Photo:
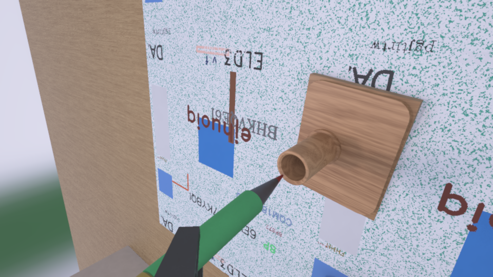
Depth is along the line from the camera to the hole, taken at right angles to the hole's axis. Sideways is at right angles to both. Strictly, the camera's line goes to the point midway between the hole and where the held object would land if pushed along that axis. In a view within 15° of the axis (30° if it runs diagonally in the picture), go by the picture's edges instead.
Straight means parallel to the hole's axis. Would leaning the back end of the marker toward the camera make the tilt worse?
Yes

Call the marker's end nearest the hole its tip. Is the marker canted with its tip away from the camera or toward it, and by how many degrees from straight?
Tip away from the camera, 2°

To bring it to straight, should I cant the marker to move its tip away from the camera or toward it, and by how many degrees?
Tip toward the camera, 2°

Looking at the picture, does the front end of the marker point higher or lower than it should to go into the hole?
higher

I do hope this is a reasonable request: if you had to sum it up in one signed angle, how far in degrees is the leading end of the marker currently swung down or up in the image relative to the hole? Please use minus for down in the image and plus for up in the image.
+4°
